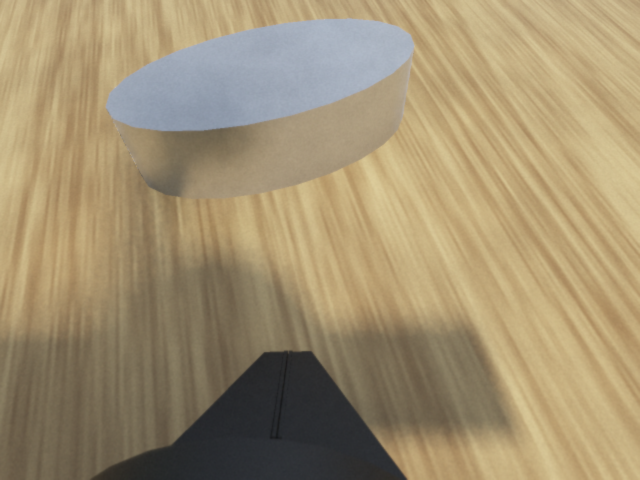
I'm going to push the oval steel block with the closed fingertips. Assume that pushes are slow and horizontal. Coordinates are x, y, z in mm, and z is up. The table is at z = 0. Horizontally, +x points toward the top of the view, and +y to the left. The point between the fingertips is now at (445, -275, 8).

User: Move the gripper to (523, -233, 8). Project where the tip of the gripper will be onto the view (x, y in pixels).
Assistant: (177, 140)

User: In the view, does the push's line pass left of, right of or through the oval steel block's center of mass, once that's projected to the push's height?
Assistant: Left of it

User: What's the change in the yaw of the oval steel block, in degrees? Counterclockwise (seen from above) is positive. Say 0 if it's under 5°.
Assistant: -23
